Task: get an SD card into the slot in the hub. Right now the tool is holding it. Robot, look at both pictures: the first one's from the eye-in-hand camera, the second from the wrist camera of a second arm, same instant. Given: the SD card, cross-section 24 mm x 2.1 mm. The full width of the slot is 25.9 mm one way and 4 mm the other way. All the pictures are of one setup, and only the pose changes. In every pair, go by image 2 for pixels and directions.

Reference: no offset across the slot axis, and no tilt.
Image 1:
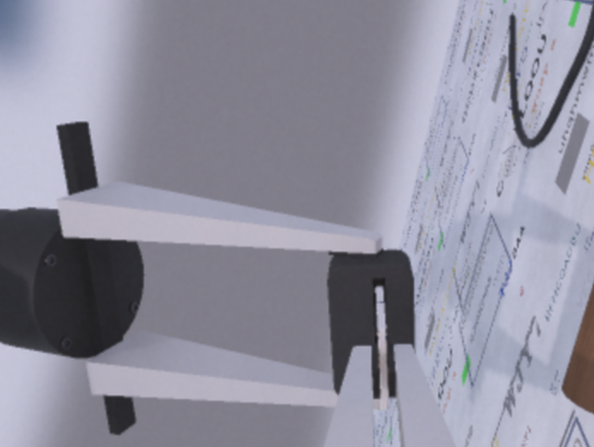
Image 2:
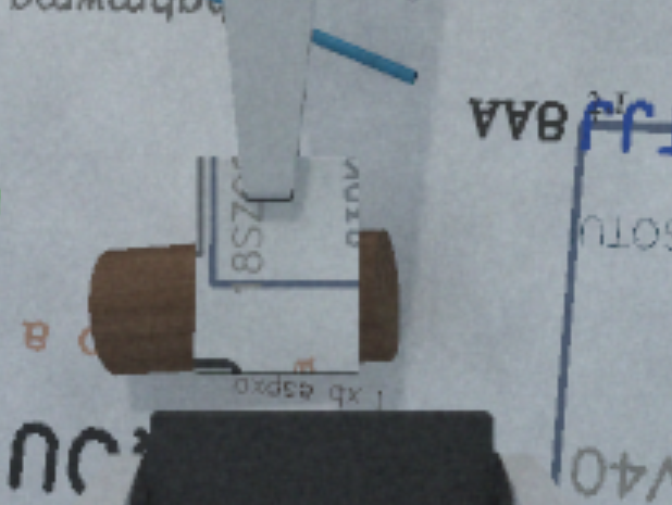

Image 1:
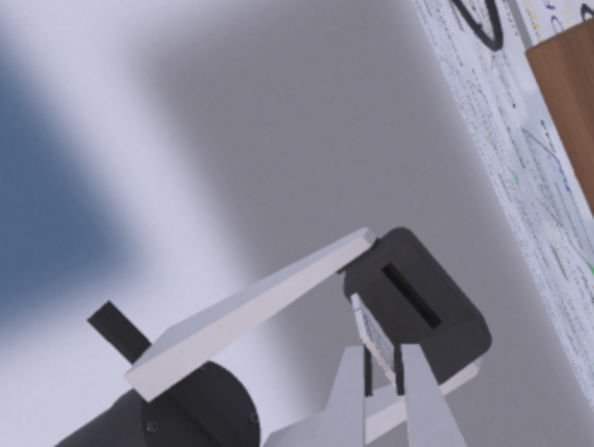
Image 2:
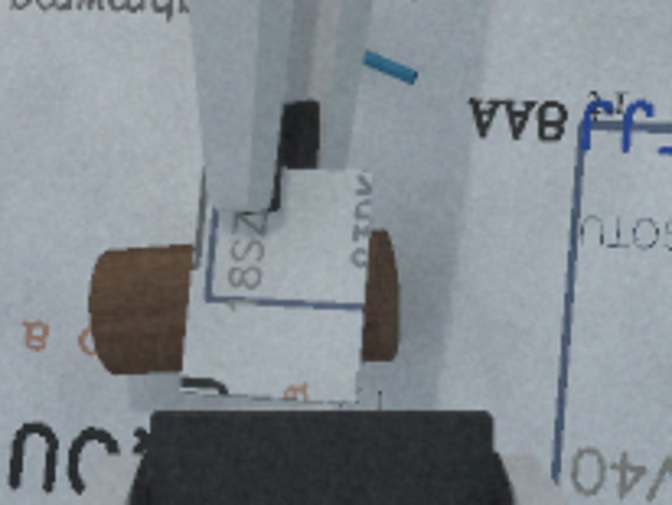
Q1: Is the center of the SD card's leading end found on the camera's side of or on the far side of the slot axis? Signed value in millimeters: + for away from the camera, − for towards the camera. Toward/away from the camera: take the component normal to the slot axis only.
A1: -15
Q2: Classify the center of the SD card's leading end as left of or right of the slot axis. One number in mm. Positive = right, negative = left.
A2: -1
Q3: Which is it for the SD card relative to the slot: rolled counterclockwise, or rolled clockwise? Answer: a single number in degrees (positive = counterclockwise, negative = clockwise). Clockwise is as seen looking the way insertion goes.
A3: -8
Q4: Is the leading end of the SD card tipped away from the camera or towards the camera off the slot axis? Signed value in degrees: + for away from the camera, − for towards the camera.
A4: -5
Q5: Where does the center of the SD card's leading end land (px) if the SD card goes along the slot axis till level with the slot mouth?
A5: [268, 410]
